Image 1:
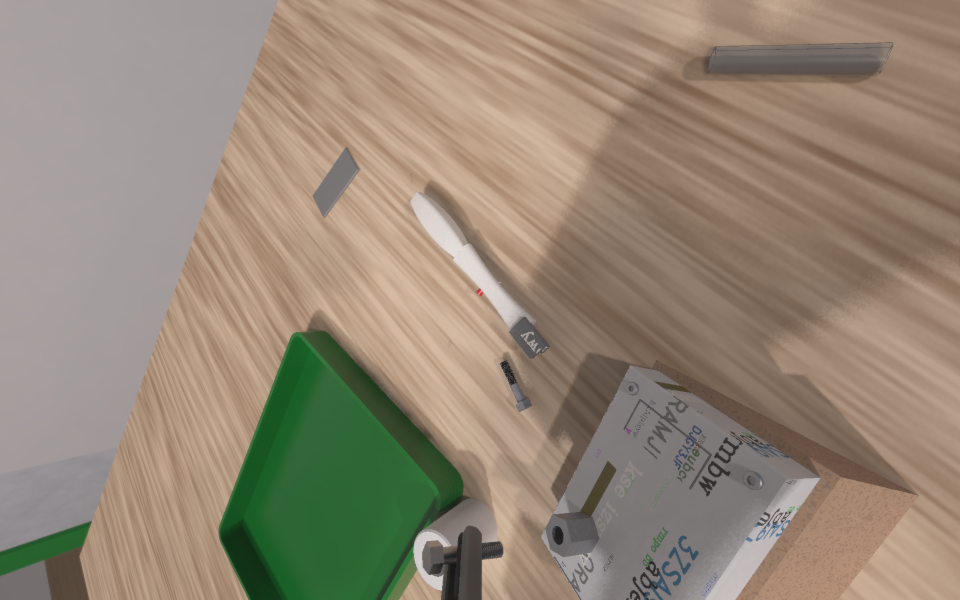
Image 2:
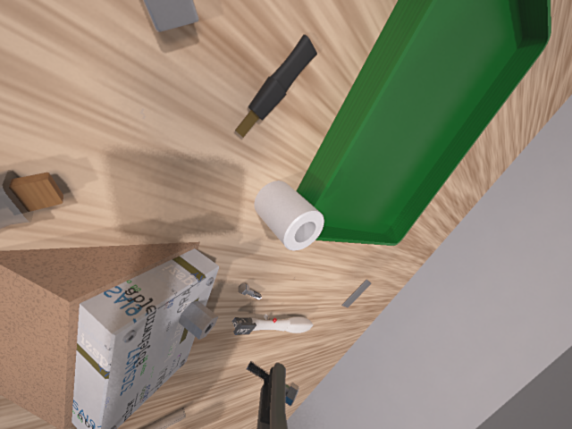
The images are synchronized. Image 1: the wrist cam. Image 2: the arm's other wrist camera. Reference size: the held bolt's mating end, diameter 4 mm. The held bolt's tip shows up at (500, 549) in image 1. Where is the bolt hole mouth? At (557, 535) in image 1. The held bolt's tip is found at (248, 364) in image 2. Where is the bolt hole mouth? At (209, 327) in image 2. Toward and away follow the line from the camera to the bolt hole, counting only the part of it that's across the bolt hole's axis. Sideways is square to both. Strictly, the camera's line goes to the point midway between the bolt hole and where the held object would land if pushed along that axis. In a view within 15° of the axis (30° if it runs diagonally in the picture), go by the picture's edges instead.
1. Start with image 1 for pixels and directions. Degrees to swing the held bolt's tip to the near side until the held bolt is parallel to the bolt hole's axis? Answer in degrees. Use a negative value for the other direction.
-4
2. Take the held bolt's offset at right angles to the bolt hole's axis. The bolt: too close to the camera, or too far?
Too close
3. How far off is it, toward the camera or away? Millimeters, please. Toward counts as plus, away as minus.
+1.0 mm
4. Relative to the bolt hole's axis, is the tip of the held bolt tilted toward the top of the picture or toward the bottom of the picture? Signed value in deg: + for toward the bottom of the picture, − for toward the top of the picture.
1
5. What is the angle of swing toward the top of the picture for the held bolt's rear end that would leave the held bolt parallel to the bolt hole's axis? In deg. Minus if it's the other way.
-1
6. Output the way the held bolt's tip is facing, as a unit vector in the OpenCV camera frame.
[0.87, 0.19, 0.45]
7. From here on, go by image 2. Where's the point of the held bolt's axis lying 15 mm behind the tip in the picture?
(280, 386)
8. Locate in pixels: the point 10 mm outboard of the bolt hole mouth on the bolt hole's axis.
(226, 342)
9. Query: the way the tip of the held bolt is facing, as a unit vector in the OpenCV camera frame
[-0.87, -0.43, 0.23]
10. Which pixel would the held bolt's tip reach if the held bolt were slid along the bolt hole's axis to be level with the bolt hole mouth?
(206, 330)
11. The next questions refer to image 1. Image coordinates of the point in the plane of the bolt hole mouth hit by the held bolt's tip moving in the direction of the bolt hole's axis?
(561, 540)
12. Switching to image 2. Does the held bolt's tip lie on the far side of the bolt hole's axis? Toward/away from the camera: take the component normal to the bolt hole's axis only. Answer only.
no
